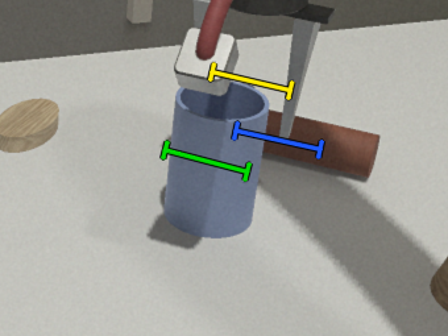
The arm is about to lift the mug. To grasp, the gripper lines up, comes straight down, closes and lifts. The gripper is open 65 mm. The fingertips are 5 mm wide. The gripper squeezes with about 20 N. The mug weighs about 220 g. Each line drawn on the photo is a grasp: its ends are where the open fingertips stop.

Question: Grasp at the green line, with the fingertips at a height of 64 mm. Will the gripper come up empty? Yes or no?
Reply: Yes
